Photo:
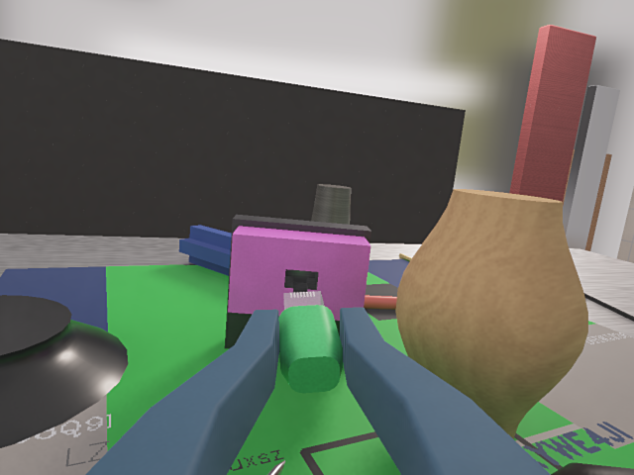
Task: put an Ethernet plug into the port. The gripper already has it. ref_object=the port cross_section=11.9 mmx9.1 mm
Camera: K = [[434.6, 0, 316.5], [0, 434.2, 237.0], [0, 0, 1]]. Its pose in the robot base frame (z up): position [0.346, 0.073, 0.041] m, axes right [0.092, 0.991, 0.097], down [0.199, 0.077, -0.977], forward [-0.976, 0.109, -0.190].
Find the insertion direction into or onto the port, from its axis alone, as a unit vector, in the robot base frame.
[-1.00, 0.05, 0.00]
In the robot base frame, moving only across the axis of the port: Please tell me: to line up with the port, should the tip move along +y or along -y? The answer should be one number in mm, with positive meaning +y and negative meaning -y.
-0.2
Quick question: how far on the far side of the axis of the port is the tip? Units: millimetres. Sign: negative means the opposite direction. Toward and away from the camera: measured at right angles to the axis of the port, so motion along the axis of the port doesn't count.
1.2
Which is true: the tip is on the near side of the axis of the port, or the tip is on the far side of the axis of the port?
far side
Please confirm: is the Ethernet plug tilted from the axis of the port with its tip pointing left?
yes
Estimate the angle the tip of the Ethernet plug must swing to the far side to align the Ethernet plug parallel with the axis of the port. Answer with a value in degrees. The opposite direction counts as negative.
6
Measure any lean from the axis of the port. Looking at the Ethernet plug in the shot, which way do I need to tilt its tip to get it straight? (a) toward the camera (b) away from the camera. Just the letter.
b
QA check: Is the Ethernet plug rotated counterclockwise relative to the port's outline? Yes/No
Yes
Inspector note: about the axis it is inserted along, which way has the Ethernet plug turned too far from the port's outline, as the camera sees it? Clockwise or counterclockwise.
counterclockwise
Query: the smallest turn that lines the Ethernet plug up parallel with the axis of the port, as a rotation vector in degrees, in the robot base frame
[0, -6, -4]
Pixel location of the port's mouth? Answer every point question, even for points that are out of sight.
[301, 279]
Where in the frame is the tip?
[302, 301]
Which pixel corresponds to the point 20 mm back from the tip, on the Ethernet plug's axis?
[307, 333]
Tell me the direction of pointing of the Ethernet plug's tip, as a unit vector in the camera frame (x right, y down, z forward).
[-0.10, -0.30, 0.95]
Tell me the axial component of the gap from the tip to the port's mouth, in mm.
19.4
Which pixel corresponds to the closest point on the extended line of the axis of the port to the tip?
[302, 297]
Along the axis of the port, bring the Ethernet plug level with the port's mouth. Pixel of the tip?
[301, 282]
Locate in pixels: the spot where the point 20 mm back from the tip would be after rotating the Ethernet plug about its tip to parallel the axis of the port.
[303, 326]
